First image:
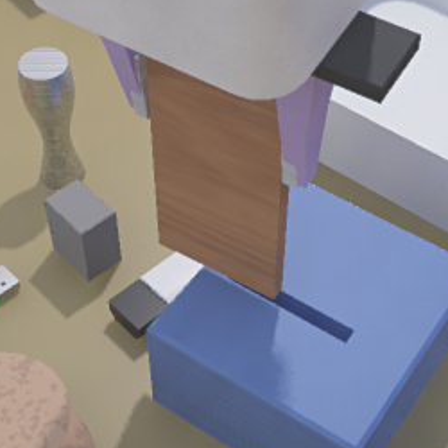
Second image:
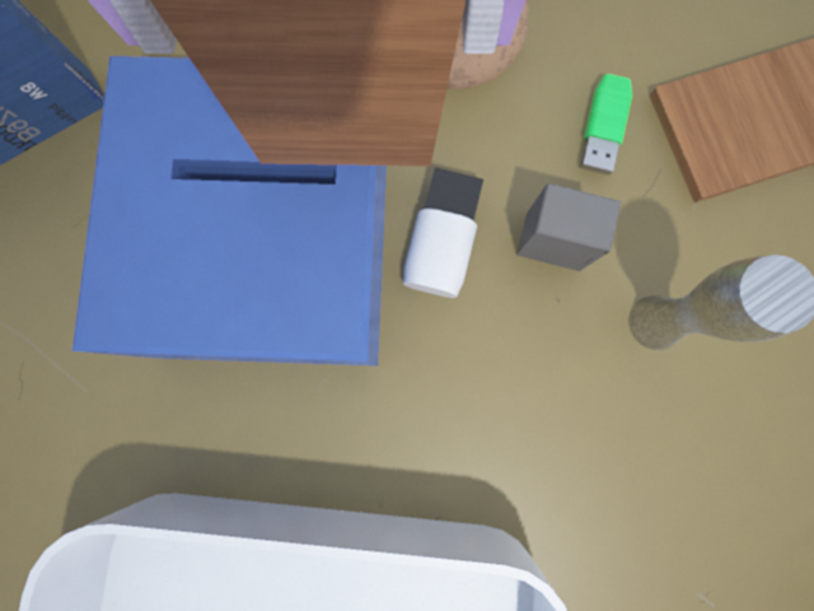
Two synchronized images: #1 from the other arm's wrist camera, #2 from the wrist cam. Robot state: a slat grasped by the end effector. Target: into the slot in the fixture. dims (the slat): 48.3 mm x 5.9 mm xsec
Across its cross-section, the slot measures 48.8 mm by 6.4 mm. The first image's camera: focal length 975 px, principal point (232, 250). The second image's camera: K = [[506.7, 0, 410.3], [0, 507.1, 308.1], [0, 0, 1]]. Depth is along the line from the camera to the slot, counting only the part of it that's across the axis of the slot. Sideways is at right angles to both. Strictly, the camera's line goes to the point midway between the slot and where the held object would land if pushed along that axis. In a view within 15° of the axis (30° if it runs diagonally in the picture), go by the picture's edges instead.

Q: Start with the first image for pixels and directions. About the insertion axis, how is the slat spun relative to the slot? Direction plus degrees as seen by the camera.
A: CCW 1.9°
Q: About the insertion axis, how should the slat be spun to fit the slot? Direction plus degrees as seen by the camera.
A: CW 1.9°
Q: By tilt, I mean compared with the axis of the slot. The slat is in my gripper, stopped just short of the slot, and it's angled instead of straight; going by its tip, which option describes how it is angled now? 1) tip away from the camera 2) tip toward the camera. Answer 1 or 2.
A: 2
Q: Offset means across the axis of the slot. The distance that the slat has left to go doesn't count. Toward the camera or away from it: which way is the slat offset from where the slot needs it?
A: Away
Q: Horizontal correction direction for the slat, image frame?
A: right
